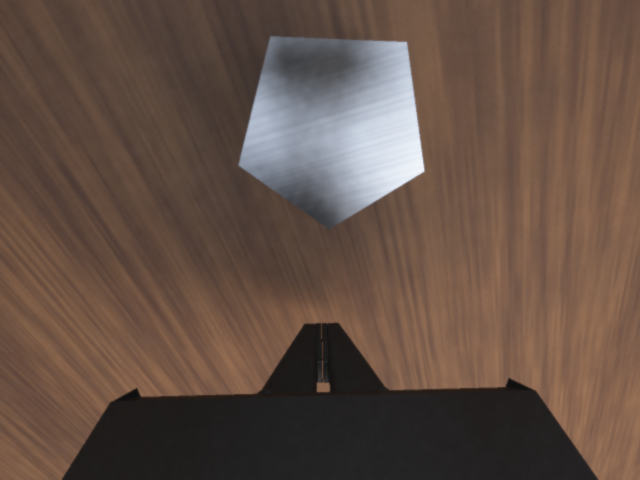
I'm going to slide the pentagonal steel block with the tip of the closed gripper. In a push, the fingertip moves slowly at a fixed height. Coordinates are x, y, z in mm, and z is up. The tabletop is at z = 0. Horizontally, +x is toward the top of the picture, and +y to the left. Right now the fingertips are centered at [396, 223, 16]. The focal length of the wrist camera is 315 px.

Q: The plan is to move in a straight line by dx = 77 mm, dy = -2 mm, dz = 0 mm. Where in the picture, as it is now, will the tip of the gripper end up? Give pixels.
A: [327, 165]

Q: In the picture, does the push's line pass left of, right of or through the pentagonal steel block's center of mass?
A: Through it

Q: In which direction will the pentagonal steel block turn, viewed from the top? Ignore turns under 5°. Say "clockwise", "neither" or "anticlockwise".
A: neither
